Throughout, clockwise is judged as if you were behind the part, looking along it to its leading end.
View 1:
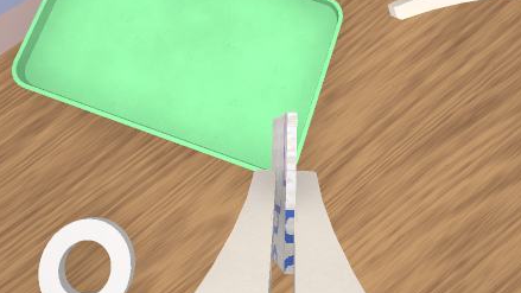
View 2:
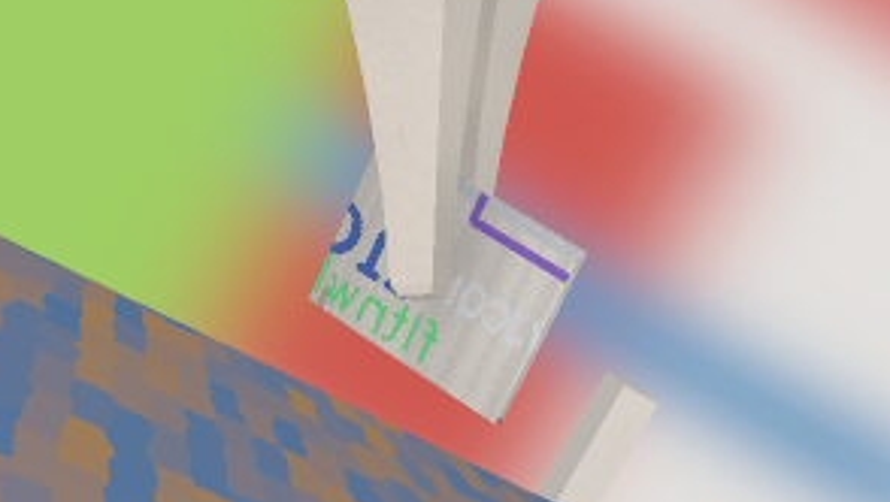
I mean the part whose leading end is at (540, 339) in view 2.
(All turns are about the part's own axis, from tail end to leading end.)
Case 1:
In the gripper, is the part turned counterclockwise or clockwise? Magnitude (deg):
9 degrees clockwise
